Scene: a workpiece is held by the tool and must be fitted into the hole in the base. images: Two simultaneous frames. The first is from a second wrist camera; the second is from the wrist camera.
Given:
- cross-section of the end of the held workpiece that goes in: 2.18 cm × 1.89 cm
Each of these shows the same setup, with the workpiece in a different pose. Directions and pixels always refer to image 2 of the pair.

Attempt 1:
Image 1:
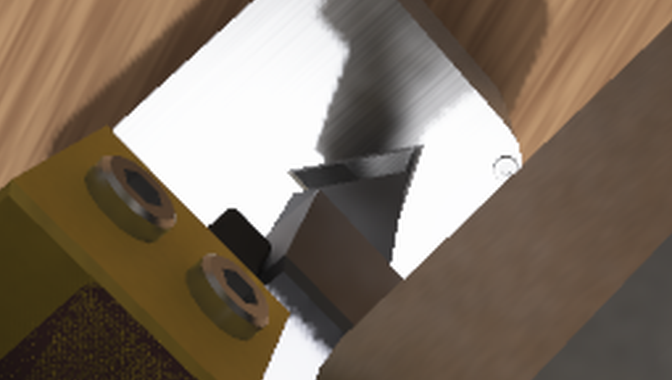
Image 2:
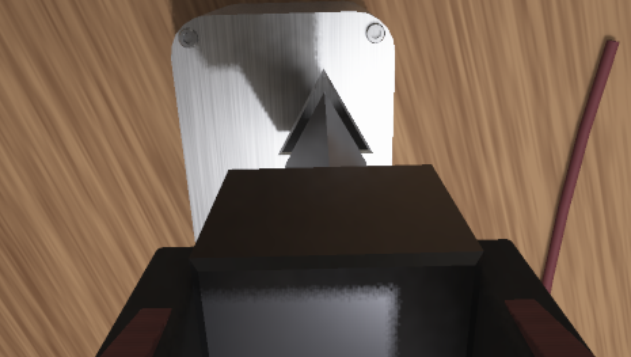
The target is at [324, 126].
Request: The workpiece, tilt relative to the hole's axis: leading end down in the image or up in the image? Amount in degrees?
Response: 0°
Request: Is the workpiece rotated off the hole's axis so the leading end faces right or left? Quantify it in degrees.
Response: 0°
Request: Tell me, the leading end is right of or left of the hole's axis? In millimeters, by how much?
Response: 0 mm
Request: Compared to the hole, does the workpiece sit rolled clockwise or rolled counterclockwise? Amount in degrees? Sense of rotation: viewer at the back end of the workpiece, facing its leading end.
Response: 0°
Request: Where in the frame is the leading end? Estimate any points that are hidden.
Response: [325, 139]
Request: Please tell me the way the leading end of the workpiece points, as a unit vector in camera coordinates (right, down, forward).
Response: [-0.01, -0.43, 0.90]

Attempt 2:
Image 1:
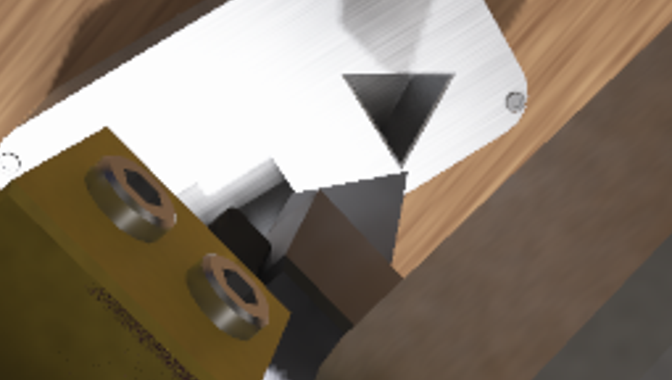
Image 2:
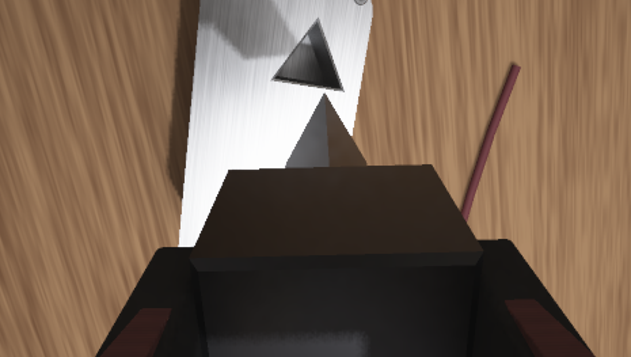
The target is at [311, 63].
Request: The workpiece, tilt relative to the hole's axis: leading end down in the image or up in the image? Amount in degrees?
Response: Up, 7°
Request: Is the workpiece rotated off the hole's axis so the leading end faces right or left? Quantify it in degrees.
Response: Right, 7°
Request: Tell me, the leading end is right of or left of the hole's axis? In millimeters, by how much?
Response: Left, 4 mm
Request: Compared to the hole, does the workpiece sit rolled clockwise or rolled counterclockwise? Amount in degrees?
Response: Counterclockwise, 11°
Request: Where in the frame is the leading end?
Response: [325, 139]
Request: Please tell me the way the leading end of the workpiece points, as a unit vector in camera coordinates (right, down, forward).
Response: [-0.01, -0.43, 0.90]

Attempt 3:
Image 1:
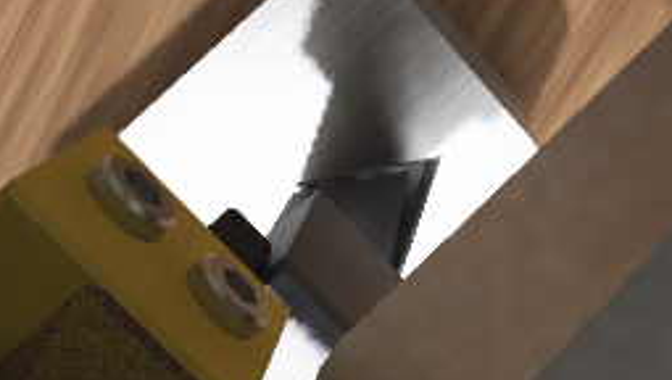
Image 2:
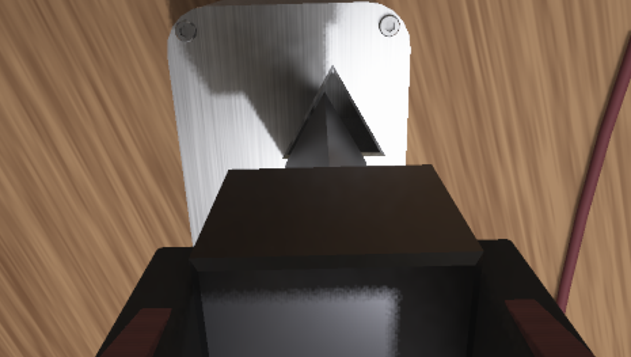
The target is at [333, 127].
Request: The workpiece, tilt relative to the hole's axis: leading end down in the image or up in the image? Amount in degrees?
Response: 0°
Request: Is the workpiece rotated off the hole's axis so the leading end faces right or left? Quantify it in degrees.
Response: 0°
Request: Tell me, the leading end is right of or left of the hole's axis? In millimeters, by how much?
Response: Left, 2 mm
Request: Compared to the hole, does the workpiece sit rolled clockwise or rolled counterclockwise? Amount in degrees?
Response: 0°
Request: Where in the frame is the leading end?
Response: [325, 139]
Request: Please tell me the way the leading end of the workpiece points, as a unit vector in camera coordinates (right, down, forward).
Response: [-0.01, -0.43, 0.90]

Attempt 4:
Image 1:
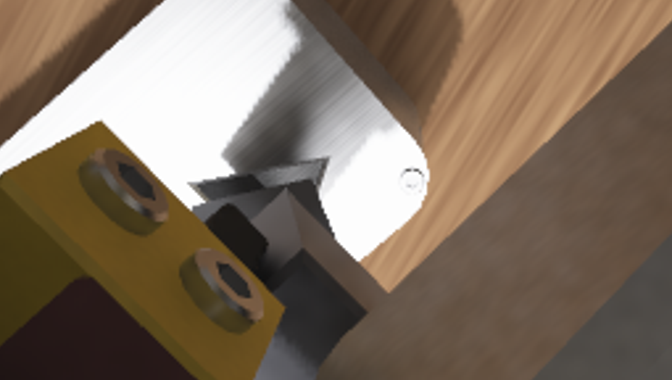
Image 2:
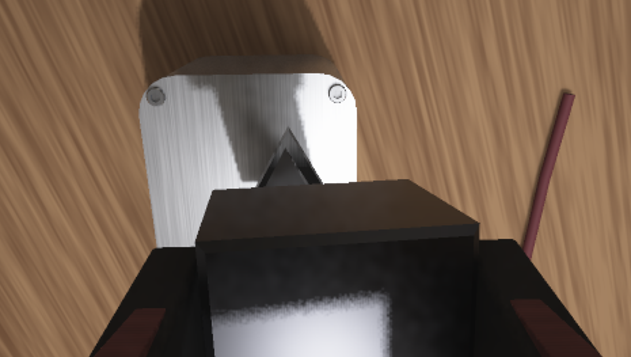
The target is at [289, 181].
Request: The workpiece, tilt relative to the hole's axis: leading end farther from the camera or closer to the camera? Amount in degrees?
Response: Farther, 7°
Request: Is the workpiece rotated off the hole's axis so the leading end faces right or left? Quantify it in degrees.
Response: Left, 4°
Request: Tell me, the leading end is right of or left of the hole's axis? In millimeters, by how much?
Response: 0 mm
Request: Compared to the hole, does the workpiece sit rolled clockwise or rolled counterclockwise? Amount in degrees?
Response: Counterclockwise, 1°
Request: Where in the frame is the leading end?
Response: [287, 193]
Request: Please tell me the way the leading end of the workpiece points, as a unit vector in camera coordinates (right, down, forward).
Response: [-0.12, -0.27, 0.96]
